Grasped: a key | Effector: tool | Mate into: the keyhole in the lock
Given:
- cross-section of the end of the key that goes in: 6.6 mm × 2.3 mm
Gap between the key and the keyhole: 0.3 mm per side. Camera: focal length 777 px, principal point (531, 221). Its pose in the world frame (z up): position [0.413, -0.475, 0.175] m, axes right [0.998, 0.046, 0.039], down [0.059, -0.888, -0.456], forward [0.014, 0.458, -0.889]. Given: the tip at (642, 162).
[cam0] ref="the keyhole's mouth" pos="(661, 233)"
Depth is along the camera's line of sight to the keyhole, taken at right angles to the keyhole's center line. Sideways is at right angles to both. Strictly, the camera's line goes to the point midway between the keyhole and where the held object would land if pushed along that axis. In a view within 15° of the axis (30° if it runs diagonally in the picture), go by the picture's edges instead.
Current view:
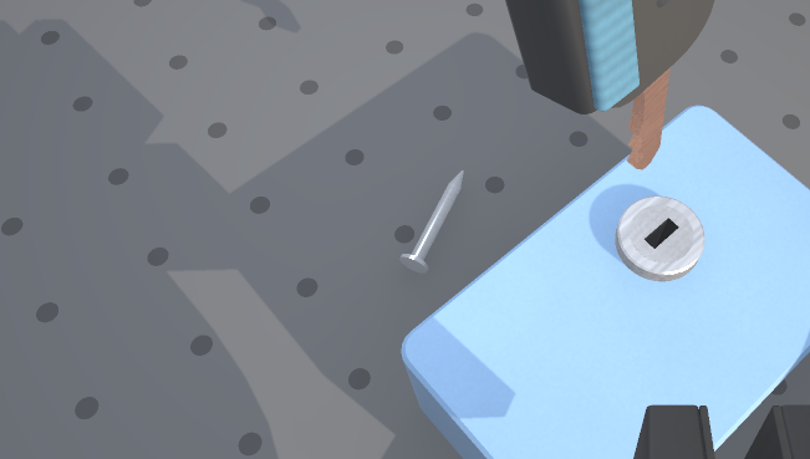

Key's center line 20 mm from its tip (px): (647, 99)
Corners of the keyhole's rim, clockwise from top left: (643, 239), (668, 217), (679, 227), (654, 249)
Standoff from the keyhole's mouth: 15.3 mm
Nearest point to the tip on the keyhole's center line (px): (677, 195)

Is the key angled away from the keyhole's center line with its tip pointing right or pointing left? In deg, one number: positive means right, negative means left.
+6.0

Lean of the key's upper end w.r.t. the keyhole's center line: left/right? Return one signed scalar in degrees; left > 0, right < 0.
+6.0

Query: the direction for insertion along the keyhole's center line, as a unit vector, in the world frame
[0.00, 0.00, -1.00]

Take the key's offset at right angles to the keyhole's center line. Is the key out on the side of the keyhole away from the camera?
Yes

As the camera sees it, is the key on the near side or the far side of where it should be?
the far side

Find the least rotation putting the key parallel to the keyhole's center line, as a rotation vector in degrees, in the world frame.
[-2, 7, 0]

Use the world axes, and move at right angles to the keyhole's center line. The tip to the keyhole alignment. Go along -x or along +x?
+x

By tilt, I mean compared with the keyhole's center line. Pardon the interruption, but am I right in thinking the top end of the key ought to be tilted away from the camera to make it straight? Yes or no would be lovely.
Yes

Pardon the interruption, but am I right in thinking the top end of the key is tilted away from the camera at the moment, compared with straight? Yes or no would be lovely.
No

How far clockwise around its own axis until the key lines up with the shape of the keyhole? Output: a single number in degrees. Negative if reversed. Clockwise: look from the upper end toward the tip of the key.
+1.2
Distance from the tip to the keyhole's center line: 9.0 mm
